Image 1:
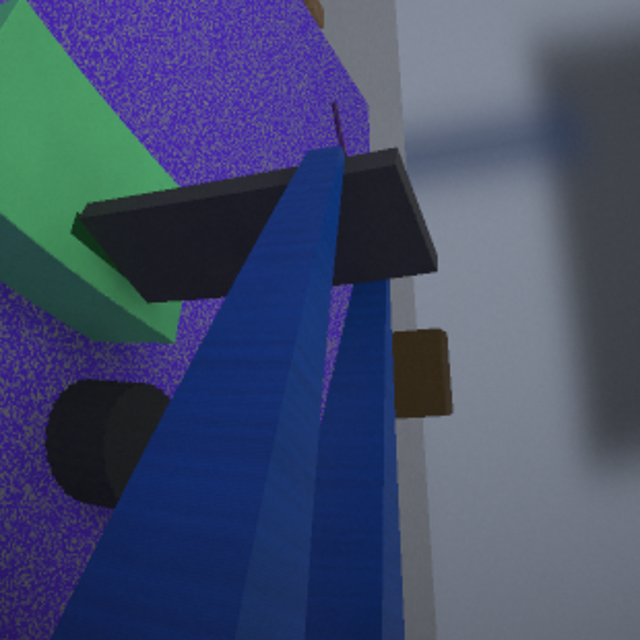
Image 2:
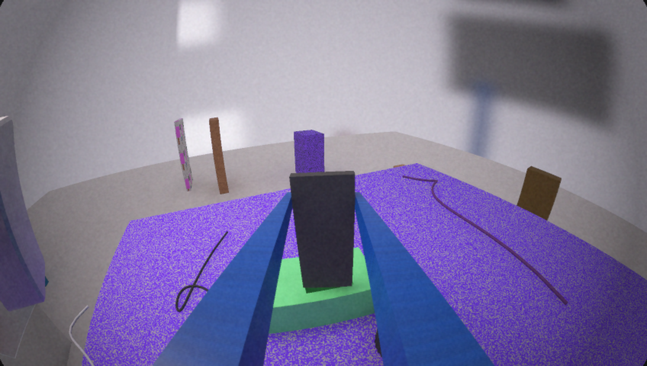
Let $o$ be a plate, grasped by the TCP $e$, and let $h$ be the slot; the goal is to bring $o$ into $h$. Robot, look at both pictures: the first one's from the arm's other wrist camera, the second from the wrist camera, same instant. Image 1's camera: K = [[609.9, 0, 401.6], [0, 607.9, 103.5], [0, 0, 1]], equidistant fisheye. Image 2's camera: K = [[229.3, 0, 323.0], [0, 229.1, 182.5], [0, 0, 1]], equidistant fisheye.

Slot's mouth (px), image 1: [112, 255]
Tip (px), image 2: [327, 284]
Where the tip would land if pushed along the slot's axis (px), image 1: [107, 256]

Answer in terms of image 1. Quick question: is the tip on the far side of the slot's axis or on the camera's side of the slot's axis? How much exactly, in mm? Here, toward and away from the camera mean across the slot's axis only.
2.4 mm to the camera's side
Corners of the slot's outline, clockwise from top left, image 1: [77, 211], [149, 274], [145, 293], [70, 232]
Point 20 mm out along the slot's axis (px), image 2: [329, 268]
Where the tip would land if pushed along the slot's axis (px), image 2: [327, 287]
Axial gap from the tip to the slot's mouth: 3.8 mm

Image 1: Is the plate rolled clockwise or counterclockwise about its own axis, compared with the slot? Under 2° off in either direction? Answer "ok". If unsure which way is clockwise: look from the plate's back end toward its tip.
Clockwise
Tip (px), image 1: [117, 256]
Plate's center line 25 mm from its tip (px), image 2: [326, 261]
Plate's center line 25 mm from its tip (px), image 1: [183, 248]
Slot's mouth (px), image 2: [329, 286]
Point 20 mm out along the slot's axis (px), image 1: [164, 251]

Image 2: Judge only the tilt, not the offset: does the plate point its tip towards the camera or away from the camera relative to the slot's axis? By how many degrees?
1° towards

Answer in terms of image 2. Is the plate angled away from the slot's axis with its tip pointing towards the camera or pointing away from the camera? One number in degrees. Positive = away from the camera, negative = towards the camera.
-1
